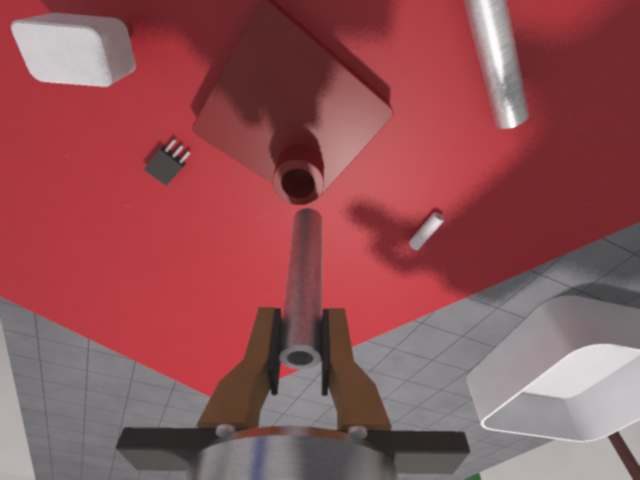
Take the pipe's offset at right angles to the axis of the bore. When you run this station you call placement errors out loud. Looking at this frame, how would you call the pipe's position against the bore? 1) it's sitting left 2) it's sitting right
2
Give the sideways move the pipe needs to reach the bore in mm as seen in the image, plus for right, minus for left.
-7.3 mm
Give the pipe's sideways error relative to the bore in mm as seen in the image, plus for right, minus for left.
+7.3 mm
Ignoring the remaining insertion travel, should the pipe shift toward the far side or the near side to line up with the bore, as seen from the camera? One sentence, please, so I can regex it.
It should shift toward the near side.
